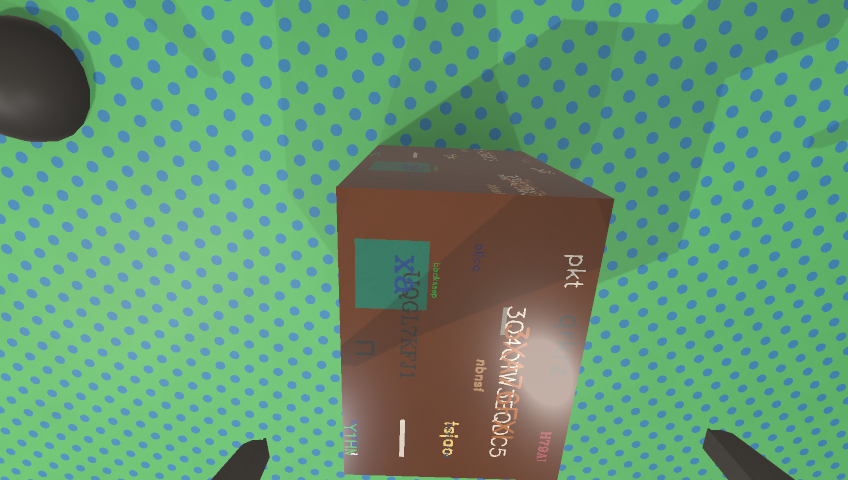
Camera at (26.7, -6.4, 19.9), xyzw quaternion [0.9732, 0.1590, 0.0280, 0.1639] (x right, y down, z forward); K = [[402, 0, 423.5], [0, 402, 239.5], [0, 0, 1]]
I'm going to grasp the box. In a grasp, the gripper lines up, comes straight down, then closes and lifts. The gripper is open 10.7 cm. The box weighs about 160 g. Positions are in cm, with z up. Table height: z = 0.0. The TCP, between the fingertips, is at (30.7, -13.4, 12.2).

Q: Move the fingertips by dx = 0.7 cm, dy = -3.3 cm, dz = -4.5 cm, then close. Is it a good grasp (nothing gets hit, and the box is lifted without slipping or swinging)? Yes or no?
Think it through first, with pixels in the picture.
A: Open fingertips: (313, 419) and (596, 413)
Their height above the table: 7.7 cm
Way in: clear.
The fingers overlap it by 2.3 cm from their tips.
Width at the pads: 6.9 cm
Once gripped, the pads press on it head-on.
Weight: about 160 g
Center of mass: (450, 280), 4.7 cm horizontally from the middle of where it's gripped
The pads can hold that.
Answer: Yes
